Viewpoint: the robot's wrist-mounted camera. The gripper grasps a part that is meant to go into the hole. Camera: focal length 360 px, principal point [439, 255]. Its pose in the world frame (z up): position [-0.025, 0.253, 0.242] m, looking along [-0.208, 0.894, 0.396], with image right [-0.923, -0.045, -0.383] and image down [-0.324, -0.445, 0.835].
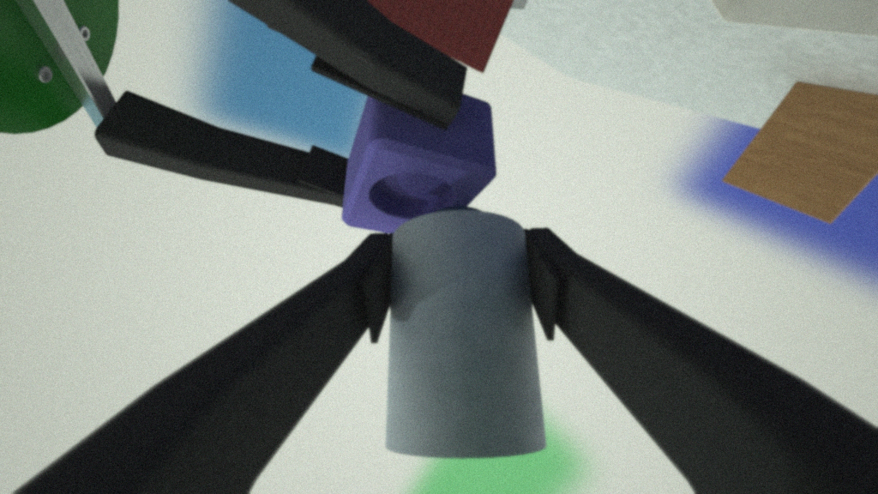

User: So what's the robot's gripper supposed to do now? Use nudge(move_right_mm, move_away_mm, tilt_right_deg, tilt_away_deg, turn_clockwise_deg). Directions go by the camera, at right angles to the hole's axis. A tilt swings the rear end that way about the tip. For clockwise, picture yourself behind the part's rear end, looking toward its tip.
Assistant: nudge(-15.4, -5.6, 0, -2, 0)

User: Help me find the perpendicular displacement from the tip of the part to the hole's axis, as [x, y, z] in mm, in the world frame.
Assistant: [16.0, -3.1, 2.0]

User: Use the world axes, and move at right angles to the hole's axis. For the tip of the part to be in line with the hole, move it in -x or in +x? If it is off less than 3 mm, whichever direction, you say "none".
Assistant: +x

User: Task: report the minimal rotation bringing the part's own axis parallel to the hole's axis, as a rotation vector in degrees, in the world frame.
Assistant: [2, 0, 1]

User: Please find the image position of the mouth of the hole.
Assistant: [412, 198]

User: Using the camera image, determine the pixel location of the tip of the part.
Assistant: [457, 219]

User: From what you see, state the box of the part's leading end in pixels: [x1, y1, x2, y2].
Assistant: [428, 206, 486, 231]

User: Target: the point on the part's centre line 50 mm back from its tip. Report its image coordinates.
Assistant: [462, 369]

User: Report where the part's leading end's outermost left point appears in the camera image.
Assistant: [428, 220]

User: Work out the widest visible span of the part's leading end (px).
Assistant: 59 px

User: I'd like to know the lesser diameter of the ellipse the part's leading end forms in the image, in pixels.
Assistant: 25 px

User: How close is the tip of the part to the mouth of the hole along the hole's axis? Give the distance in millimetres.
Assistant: 5 mm

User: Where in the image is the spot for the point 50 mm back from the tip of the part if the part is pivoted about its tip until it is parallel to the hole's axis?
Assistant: [461, 368]

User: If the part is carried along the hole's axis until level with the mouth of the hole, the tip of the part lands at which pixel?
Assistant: [457, 207]

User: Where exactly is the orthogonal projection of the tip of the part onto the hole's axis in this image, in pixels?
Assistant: [412, 211]
